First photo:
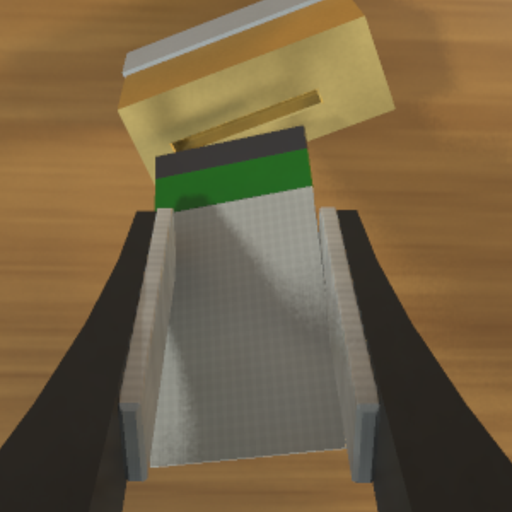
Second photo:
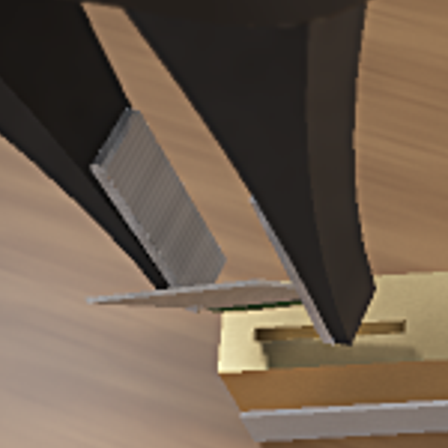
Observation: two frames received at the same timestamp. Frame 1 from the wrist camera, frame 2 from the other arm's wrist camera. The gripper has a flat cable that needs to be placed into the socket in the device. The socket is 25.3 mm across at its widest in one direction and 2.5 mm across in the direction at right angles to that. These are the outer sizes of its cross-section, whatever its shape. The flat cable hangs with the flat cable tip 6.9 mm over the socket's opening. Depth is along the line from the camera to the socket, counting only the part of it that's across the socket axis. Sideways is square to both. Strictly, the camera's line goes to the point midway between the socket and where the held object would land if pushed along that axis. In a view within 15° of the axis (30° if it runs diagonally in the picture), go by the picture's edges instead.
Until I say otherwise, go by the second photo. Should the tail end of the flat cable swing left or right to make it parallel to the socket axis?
right
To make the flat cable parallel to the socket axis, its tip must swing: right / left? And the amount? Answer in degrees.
20.3° left
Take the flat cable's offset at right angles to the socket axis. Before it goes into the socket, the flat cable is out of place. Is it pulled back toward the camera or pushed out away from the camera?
Pushed out
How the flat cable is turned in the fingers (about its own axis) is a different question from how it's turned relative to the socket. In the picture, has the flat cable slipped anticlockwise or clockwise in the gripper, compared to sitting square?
anticlockwise
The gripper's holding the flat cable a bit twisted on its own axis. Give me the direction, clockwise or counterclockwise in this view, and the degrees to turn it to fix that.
Clockwise, 17.2°
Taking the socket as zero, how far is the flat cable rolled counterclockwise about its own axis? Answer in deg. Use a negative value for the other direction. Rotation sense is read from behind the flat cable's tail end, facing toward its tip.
-1.0
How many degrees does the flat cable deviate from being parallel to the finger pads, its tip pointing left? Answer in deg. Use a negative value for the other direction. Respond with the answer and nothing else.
2.9
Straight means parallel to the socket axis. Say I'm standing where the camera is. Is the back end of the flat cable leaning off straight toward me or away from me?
Toward
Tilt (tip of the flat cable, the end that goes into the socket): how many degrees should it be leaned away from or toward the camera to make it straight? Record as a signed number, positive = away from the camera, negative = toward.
-24.8°
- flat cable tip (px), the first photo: (228, 142)
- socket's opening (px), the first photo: (246, 123)
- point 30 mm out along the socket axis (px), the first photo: (264, 231)
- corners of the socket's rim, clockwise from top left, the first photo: (172, 144), (316, 90), (321, 103), (177, 156)
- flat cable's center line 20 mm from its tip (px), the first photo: (235, 269)
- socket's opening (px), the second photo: (329, 329)
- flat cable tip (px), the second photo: (303, 302)
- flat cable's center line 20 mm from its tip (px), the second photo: (249, 297)
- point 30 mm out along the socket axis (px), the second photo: (288, 222)
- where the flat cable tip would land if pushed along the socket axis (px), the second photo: (312, 324)
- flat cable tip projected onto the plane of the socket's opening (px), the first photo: (226, 123)
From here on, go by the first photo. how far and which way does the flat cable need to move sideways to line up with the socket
3.2 mm right
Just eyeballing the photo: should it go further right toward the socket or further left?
It should go further right.
